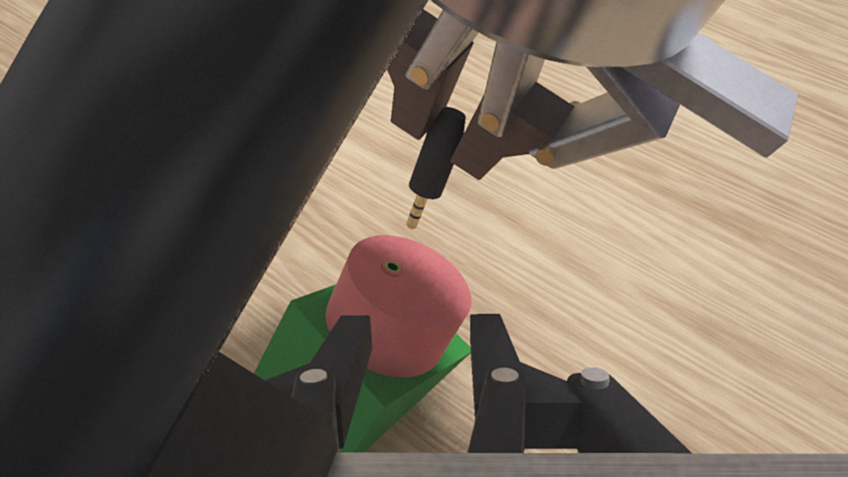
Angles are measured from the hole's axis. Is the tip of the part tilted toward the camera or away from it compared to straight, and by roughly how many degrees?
Away from the camera, 2°

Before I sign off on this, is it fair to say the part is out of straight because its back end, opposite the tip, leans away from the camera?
No

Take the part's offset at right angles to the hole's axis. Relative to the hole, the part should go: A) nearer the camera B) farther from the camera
B

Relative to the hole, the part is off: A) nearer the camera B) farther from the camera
A

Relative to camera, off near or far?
Near

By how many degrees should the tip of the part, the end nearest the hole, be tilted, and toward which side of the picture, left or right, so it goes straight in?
4° to the left

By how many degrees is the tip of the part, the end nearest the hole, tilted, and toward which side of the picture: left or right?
4° to the right

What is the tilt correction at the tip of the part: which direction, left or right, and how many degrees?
Left, 4°
